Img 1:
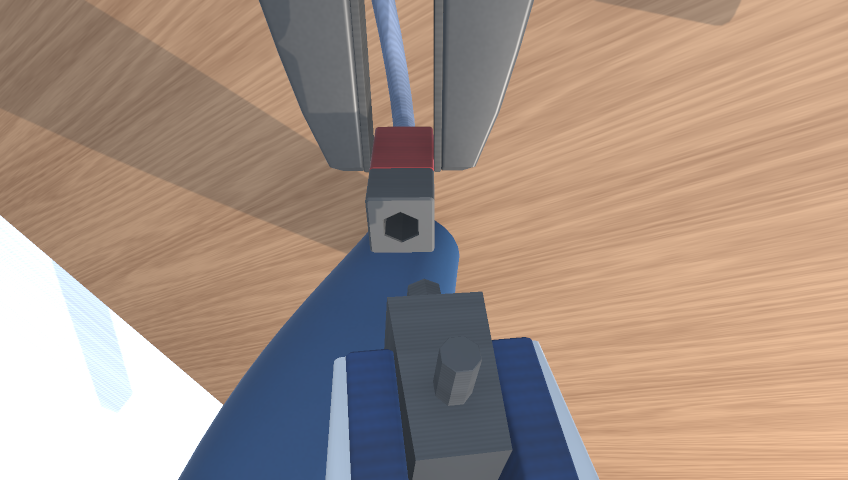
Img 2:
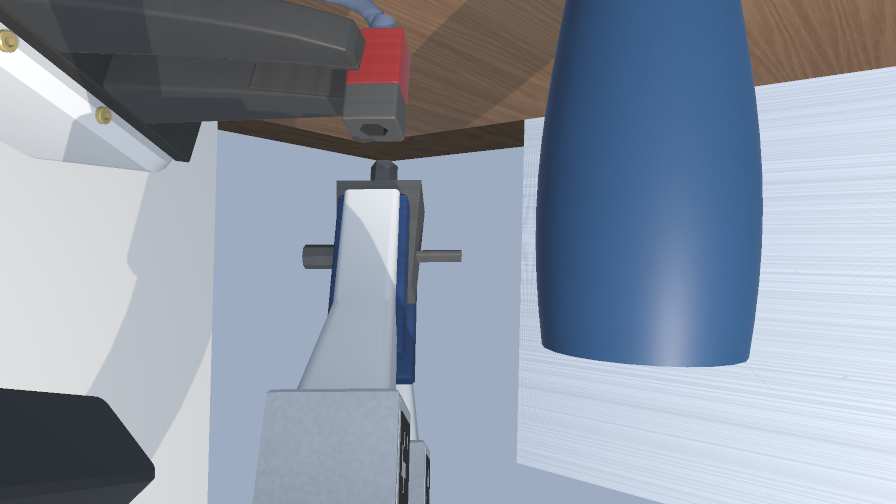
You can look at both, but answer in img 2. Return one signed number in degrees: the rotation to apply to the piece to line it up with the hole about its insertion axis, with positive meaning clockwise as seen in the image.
-5

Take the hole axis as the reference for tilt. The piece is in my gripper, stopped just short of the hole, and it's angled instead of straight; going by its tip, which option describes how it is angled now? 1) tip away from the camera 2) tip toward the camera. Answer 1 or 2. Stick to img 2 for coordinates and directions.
1

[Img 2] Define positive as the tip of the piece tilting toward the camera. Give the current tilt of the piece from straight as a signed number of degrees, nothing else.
-9

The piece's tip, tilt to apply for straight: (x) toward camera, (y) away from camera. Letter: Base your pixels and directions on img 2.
x

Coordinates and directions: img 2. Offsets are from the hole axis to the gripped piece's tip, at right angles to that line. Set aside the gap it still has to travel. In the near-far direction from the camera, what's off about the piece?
It's too near the camera.

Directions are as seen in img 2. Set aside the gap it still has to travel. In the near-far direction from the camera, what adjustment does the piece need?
Move it farther from the camera.

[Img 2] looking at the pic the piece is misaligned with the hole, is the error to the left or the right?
to the right

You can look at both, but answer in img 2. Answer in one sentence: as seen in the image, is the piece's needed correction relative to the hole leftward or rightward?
Its needed correction is leftward.

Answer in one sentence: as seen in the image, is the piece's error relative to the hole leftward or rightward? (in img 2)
Its error is rightward.
